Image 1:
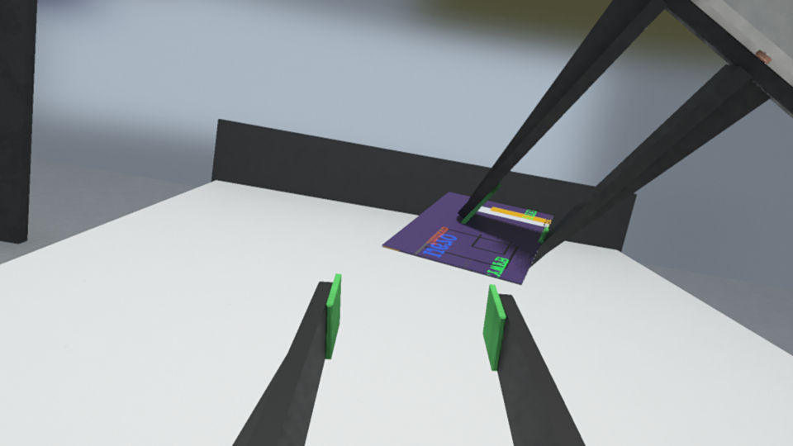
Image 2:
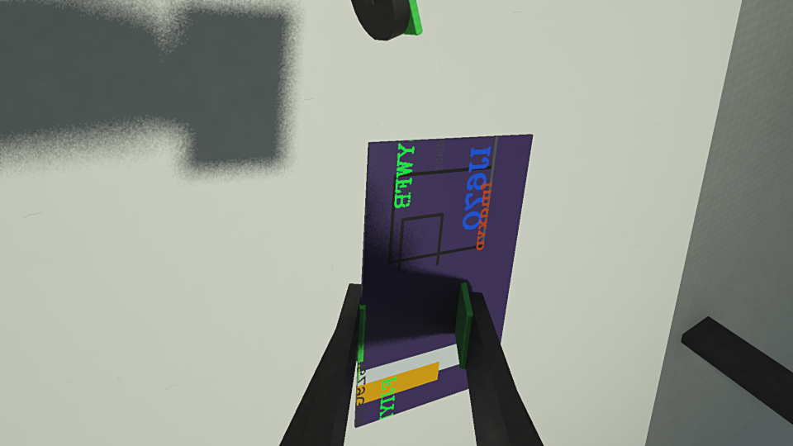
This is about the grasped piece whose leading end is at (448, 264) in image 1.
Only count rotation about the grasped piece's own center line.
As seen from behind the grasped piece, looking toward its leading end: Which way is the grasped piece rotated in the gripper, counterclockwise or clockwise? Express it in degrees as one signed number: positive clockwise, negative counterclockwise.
31.8
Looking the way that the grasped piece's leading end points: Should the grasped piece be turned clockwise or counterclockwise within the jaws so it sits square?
counterclockwise
